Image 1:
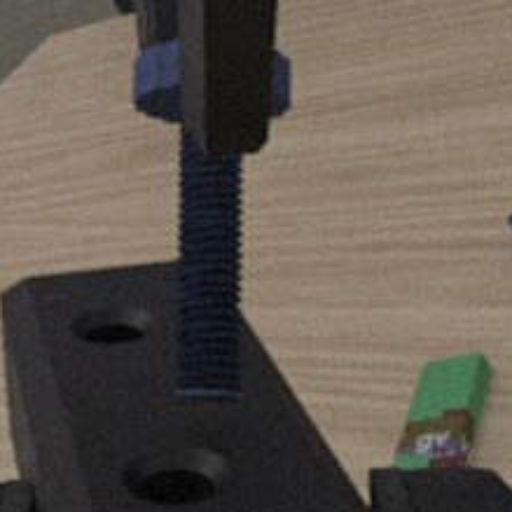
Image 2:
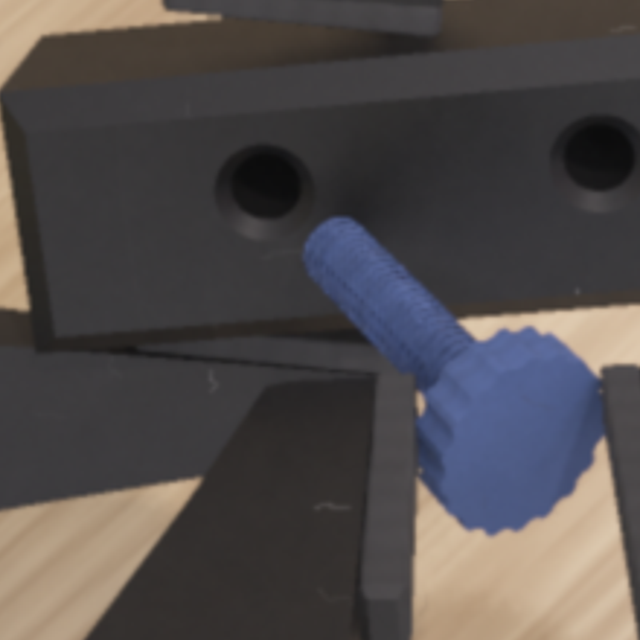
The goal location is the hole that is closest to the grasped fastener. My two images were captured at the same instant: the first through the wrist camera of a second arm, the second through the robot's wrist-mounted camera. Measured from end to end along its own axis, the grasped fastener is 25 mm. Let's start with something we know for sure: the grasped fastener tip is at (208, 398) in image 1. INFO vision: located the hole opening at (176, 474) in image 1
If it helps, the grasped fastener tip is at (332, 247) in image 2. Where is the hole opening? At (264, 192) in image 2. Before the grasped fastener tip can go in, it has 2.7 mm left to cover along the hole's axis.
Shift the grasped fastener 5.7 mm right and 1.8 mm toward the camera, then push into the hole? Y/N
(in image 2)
No. That move goes the wrong way. Swing the grasped fastener's rear end 32° left, pivoting on its leading end. Move the grasped fastener 5.7 mm left and 1.8 mm toward the camera. Then guide it straight in.
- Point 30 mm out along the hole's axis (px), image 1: (154, 39)
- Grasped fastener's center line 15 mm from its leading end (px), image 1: (210, 190)
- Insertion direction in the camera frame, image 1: [0.06, 0.97, 0.23]
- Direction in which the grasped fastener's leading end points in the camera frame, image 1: [-0.04, 0.95, -0.32]
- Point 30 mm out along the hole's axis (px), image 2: (205, 404)
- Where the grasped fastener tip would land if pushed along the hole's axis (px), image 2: (335, 232)
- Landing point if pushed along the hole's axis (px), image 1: (209, 433)
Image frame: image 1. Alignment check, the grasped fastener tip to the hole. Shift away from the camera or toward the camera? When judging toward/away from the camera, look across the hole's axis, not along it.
Toward
